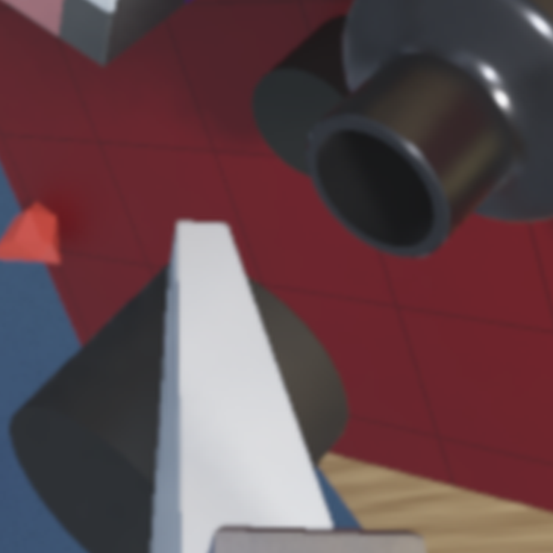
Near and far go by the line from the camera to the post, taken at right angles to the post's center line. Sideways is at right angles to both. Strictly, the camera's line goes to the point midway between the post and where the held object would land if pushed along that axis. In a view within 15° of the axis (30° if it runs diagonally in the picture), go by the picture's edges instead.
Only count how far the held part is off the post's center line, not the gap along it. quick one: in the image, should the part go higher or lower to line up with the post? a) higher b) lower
a
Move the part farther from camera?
Yes
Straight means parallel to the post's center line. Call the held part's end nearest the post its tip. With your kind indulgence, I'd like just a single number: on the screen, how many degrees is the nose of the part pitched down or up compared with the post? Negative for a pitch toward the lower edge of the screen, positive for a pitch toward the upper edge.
+2°
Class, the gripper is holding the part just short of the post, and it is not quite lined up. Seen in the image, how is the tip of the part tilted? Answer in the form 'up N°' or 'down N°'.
up 2°
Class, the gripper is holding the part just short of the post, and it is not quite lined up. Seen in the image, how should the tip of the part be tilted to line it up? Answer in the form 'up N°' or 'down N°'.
down 2°
